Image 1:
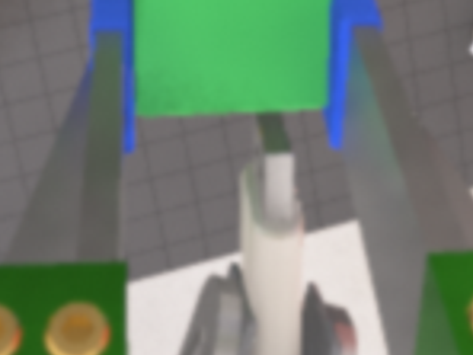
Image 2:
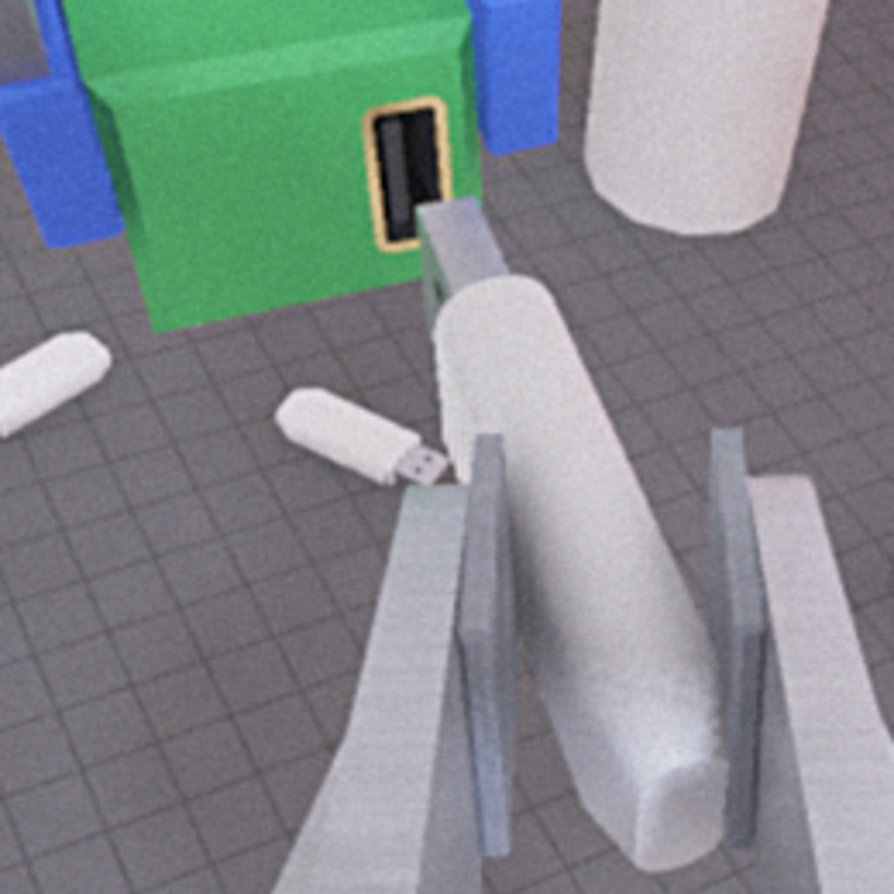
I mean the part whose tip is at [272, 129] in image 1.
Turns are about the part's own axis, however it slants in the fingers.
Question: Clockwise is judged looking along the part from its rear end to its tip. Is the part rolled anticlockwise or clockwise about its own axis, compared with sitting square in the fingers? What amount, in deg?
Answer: clockwise, 2 degrees

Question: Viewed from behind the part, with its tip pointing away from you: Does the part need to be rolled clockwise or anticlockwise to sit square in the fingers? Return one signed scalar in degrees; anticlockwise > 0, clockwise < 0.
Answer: 2
